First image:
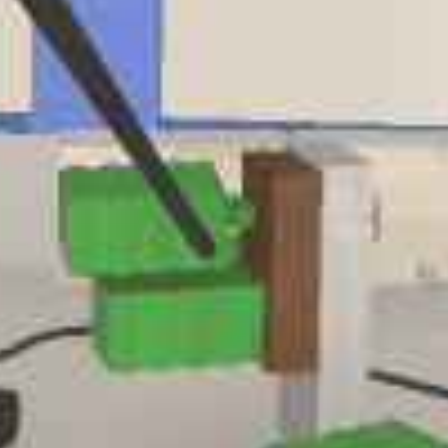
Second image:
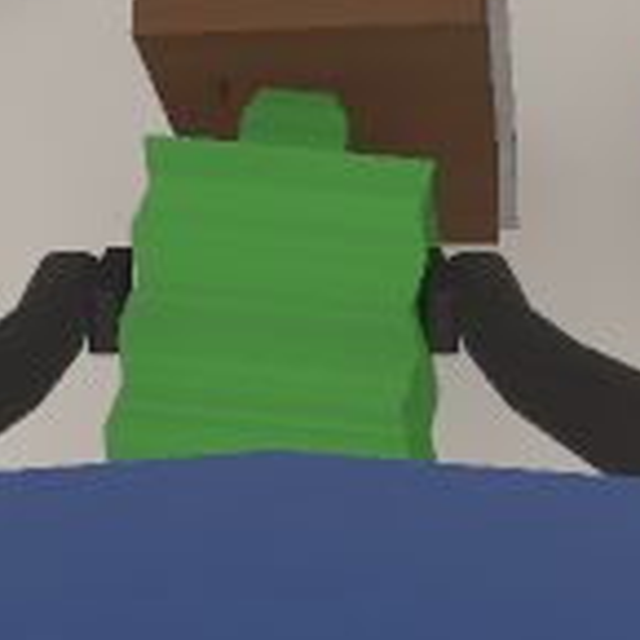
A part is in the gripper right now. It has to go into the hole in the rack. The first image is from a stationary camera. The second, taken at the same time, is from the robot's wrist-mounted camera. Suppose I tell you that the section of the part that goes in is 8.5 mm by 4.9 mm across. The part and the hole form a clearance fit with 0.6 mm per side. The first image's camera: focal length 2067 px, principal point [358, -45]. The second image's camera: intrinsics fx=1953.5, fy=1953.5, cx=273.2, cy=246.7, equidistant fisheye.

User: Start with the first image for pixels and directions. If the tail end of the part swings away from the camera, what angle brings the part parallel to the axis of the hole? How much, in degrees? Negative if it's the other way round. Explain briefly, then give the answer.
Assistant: If it were straight, the part would be seen about 75° from end-on
It's seen about 79° from end-on
Its tail end leans 79 - 75 = 4° further from the camera, so its leading end points nearer to the camera
=> -4
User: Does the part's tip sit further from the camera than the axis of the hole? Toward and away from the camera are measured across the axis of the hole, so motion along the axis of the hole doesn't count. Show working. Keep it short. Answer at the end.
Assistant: The first image: leading end at [252, 211], hole at [252, 209]
The second image: leading end at [297, 100], hole at [279, 95]
Let g be the gap along the axis, d the offset away from the first image's camera, and s the offset downward in the first image
s ≈ 0.4 mm
In the first image it looks 0.0 mm out along the axis: 0.96 g + 0.27 d = 0.0
In the second image it looks 1.5 mm across the axis (right is positive): -0.93 d + 0.37 s = 1.5
Solving: g = 0.4 mm, d = -1.5 mm
=> no
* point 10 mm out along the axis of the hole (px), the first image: [209, 211]
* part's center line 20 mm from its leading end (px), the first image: [165, 215]
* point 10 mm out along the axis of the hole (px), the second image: [276, 208]
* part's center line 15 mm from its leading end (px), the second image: [279, 273]
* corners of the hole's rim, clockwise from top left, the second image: [215, 81], [334, 77], [342, 110], [227, 114]
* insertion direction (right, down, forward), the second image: [0.03, -0.93, 0.37]
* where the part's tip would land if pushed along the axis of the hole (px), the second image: [297, 95]
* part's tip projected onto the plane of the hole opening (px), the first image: [254, 210]
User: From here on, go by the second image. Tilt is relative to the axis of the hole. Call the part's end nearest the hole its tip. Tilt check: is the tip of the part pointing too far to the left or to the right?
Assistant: right
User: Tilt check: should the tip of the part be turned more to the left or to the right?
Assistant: left
